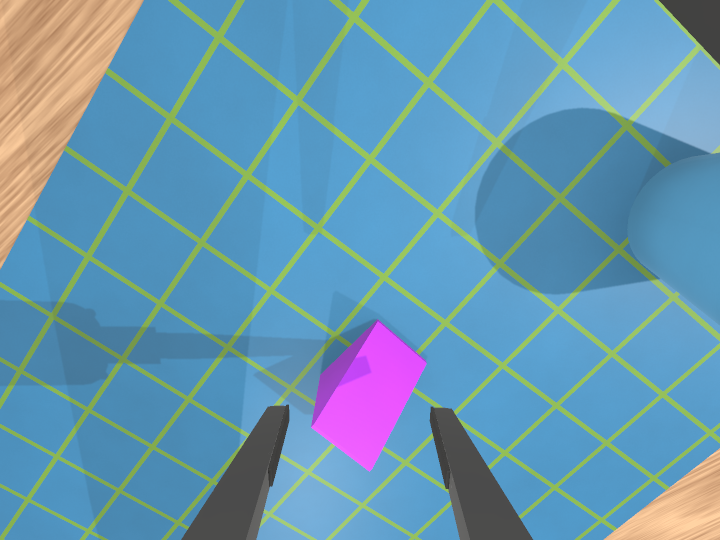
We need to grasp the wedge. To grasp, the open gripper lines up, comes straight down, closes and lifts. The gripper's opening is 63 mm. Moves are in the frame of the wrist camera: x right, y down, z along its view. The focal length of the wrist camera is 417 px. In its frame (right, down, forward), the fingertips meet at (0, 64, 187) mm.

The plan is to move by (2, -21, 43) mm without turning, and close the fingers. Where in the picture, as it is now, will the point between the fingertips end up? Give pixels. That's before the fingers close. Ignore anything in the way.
(363, 348)

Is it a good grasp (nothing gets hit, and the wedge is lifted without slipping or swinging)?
No

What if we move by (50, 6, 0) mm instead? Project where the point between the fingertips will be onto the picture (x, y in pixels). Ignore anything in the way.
(470, 427)

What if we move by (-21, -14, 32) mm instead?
(319, 365)

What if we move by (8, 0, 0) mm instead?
(378, 412)

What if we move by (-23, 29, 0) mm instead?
(308, 477)

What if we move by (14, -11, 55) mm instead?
(384, 361)

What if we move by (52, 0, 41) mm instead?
(454, 386)

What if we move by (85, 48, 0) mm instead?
(549, 519)
